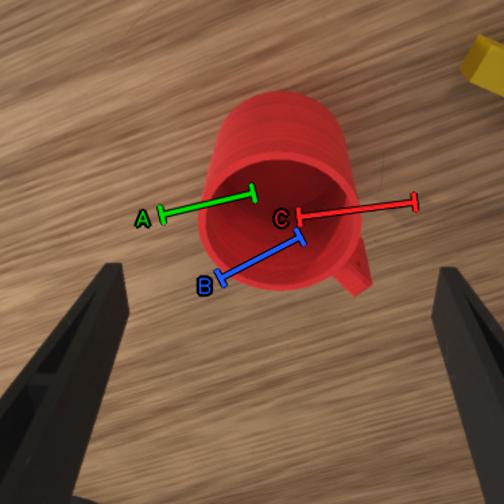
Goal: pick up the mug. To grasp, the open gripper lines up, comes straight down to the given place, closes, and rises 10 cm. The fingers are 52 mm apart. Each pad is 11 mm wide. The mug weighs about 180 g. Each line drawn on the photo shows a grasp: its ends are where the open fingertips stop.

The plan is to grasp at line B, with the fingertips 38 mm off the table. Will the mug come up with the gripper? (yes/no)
no
